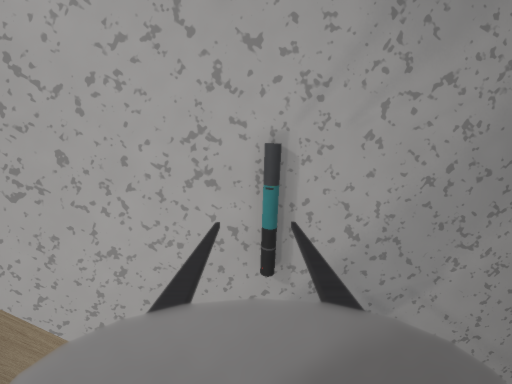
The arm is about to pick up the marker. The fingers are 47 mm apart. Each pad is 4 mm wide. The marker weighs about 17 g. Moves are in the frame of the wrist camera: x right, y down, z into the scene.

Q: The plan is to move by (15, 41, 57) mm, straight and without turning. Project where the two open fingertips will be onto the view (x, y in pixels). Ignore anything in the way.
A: (246, 258) and (296, 258)

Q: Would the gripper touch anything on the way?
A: No

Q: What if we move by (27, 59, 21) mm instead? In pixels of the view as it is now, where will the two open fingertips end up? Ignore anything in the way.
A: (260, 296) and (321, 296)

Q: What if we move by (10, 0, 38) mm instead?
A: (239, 217) and (295, 217)
